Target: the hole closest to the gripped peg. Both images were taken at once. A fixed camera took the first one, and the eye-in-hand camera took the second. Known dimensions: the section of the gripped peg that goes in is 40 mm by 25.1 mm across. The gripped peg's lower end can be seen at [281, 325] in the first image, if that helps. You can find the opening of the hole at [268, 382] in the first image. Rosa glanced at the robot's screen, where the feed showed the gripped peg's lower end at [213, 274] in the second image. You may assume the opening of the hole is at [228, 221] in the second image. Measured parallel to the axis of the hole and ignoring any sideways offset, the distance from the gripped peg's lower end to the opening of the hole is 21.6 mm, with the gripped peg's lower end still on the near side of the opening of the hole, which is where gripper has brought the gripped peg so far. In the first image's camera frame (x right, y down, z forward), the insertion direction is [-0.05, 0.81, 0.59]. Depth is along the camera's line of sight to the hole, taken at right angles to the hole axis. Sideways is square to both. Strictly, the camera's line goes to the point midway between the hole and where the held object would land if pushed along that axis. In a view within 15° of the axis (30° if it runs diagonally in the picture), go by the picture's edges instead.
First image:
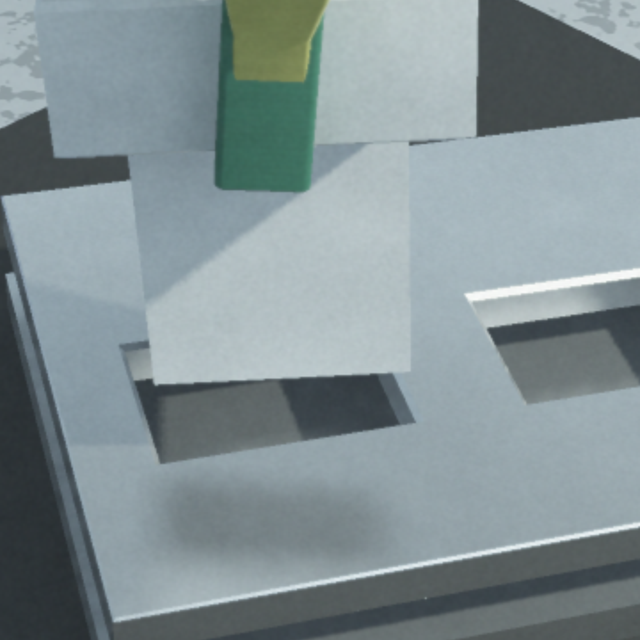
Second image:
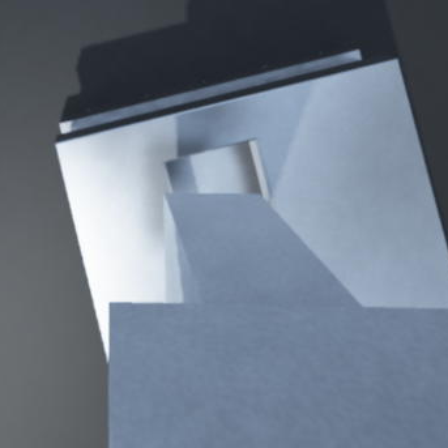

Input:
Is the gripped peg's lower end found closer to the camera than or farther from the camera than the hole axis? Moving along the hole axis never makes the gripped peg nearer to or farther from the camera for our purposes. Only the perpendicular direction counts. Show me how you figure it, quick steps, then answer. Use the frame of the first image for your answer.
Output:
The first image: tip at [281, 325], hole at [268, 382]
The second image: tip at [213, 274], hole at [228, 221]
Let g be the gap along the axis, d the offset away from the first image's camera, and s the offset to the right in the first image
s ≈ 1.7 mm
In the first image it looks 9.2 mm out along the axis: 0.75 g + 0.66 d = 9.2
In the second image it looks -10.0 mm across the axis (right is positive): 0.84 d - 0.54 s = -10.0
Solving: g = 21.8 mm, d = -10.8 mm
=> Closer
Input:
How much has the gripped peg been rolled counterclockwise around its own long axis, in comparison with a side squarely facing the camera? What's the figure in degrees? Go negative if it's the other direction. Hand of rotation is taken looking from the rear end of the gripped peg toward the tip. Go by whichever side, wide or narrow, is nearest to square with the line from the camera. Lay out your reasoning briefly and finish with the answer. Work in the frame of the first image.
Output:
Across its tip, its midline runs from [156, 331] to [405, 319]
Square to the camera, that would run from [156, 333] to [405, 317]
So it's rolled about 1° clockwise
=> -1
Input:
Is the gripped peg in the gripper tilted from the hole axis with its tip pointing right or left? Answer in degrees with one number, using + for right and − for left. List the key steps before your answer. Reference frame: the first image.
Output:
Tip at [281, 325]
20 mm back along its center line: [275, 227]
If it were straight, that would be at [285, 225]
The difference has a component of 10.4 px left
At about 6.47 px/mm, that's 10.4 / 6.47 = 1.6 mm
Its rear end leans asin(1.6 / 20) = 5° that way, so its tip points right
=> 5
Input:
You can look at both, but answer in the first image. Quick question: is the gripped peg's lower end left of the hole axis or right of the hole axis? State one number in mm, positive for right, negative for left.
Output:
1.7
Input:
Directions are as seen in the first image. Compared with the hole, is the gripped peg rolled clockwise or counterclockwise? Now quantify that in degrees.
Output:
Clockwise, 14°
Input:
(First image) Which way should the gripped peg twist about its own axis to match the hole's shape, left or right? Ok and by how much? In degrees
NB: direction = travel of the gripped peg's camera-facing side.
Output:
Right, 14°
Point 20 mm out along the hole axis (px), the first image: [272, 291]
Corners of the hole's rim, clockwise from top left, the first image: [124, 347], [366, 312], [416, 418], [160, 460]
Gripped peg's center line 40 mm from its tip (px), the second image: [281, 427]
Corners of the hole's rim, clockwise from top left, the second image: [165, 163], [256, 141], [291, 280], [200, 303]
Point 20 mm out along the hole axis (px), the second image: [253, 265]
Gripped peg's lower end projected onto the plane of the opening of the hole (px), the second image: [193, 225]
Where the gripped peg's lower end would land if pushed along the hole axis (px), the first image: [276, 425]
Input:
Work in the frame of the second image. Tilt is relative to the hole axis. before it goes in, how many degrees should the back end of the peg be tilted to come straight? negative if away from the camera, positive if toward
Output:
-5°
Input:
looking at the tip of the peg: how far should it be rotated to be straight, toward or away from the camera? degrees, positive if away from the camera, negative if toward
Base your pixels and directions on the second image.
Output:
-5°
